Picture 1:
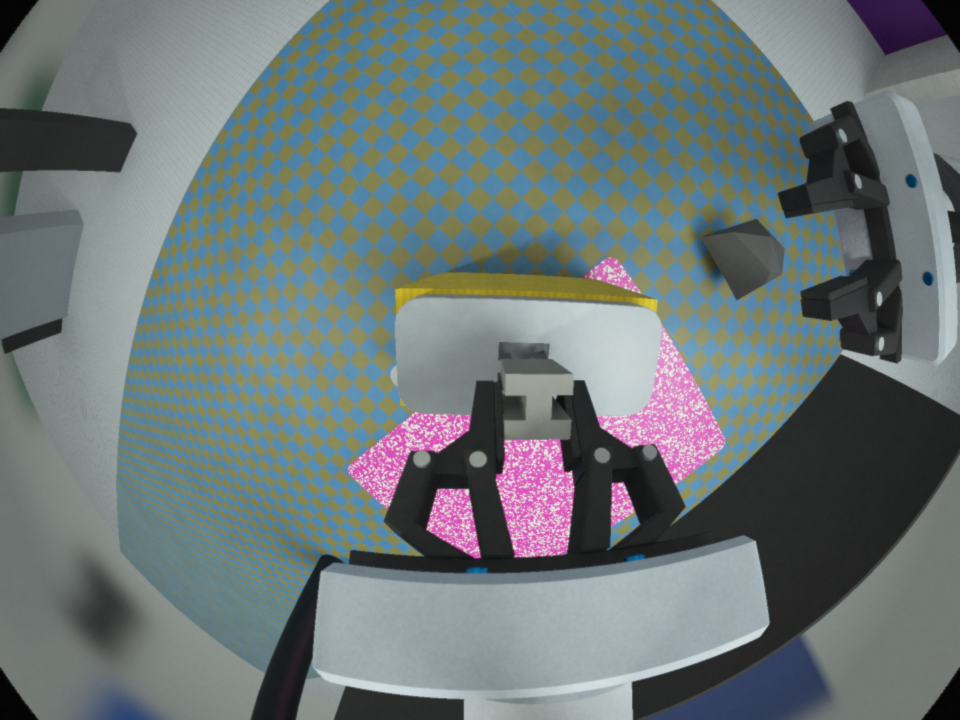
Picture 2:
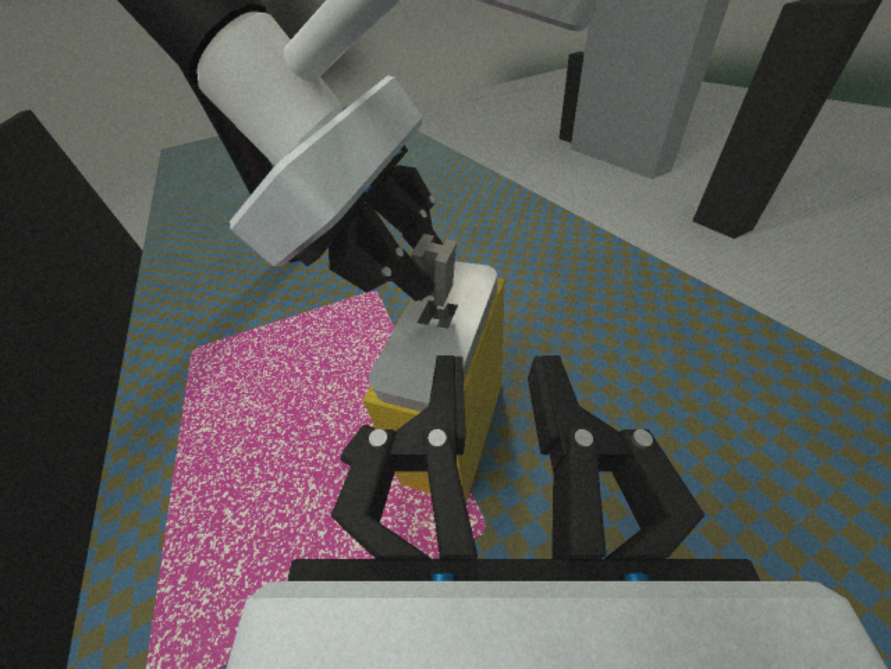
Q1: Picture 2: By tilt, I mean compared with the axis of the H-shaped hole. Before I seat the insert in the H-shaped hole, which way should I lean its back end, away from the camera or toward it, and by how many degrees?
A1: Away from the camera, by 4 degrees.

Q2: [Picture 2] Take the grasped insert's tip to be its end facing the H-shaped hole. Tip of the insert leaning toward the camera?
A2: No

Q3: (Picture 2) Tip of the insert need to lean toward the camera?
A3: Yes

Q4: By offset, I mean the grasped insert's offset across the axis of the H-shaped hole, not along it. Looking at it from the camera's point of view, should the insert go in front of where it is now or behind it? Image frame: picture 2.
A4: front

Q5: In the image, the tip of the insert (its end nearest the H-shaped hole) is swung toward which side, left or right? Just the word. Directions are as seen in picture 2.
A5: left
